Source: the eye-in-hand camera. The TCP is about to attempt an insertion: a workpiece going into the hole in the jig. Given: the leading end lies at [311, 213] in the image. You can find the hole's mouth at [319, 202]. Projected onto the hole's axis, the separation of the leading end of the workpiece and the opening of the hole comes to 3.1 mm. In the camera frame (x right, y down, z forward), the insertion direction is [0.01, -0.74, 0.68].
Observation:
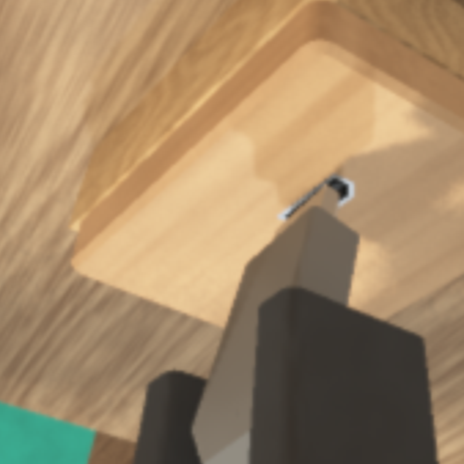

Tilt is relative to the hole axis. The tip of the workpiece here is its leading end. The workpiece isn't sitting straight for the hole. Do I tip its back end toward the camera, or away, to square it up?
Away
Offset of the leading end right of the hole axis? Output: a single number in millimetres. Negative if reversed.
-1.4
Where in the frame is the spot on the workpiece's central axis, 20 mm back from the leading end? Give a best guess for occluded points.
[288, 301]
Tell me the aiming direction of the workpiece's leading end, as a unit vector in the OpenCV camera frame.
[0.15, -0.55, 0.82]
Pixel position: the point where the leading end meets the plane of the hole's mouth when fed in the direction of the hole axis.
[311, 198]
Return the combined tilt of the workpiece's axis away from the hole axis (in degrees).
16
